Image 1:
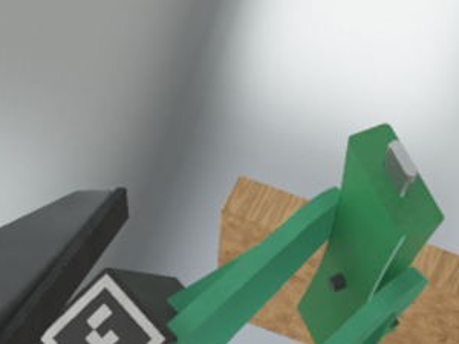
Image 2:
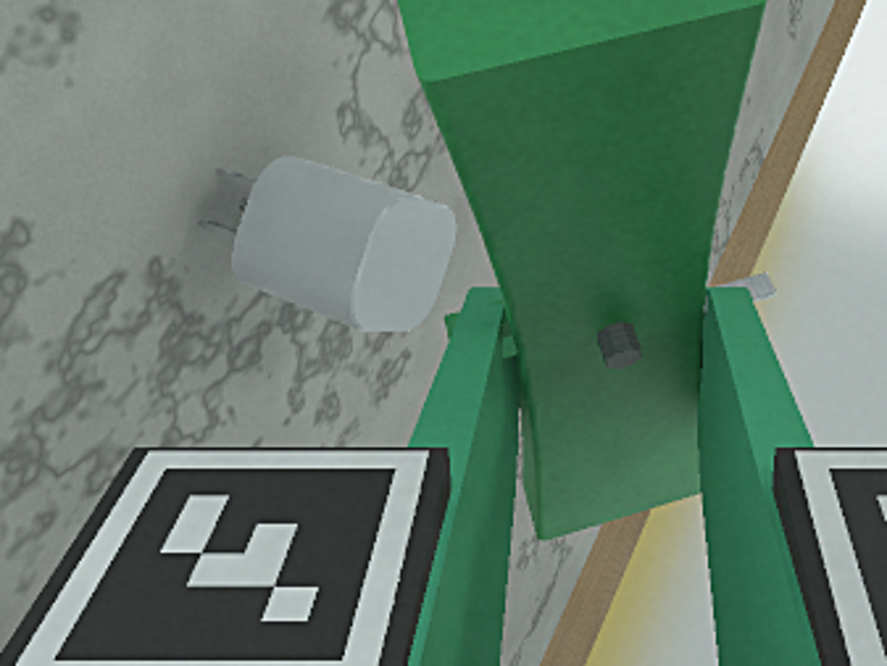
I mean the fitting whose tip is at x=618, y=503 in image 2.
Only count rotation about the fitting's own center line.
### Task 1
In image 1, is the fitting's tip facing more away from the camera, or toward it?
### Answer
toward
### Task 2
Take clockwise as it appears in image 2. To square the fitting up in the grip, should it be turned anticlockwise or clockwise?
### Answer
clockwise
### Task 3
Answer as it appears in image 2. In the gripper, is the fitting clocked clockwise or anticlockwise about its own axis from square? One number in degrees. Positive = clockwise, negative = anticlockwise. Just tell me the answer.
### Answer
-16
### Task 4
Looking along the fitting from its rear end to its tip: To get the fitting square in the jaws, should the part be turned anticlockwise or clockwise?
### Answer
clockwise
